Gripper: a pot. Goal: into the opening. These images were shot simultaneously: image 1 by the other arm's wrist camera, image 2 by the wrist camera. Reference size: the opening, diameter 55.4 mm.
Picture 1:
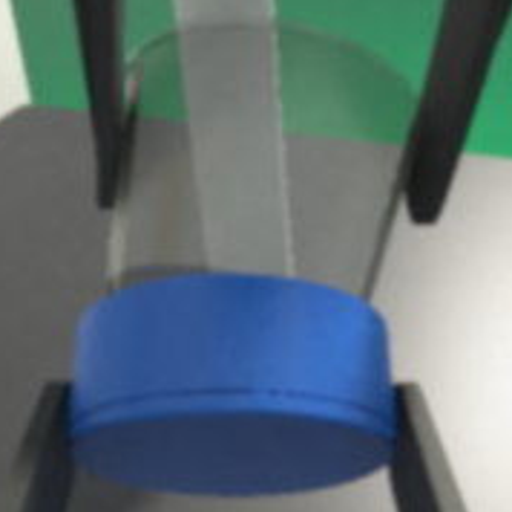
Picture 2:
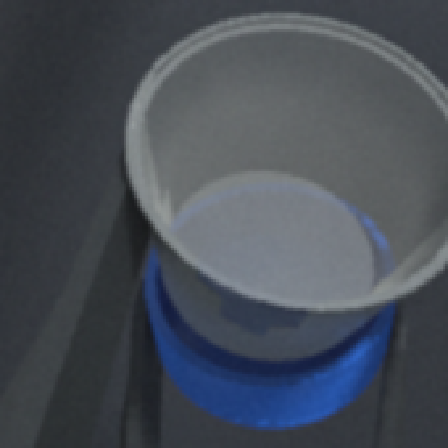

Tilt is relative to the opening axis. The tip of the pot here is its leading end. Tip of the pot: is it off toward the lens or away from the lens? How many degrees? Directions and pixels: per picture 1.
Away from the lens, 7°

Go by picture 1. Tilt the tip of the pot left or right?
Right
